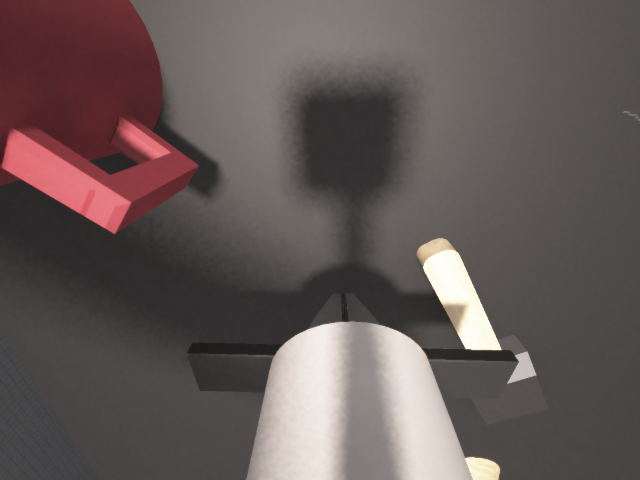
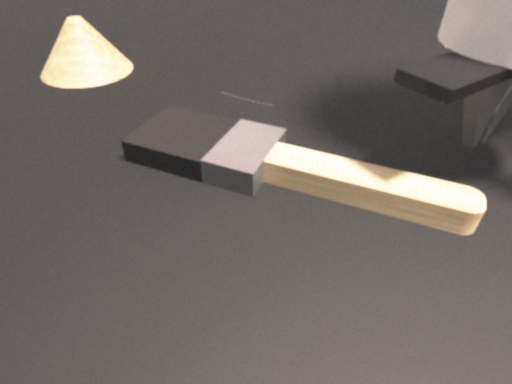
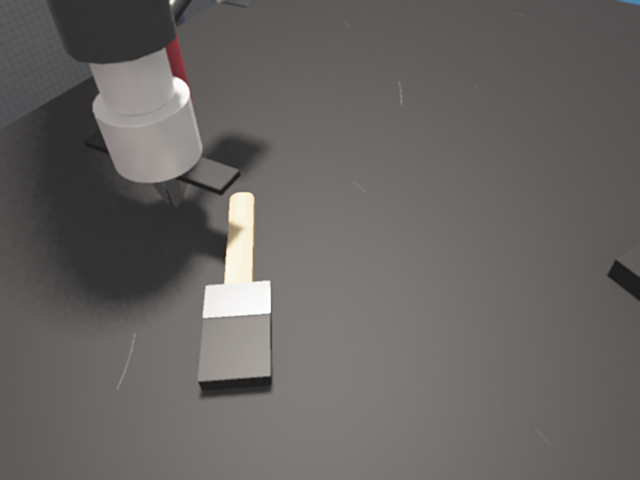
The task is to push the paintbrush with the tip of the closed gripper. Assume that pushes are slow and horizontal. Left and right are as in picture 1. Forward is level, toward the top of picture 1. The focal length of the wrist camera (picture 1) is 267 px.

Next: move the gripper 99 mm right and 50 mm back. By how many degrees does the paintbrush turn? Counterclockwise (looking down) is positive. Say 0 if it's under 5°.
-12

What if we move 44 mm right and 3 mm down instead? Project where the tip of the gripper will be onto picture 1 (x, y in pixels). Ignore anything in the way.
[420, 294]
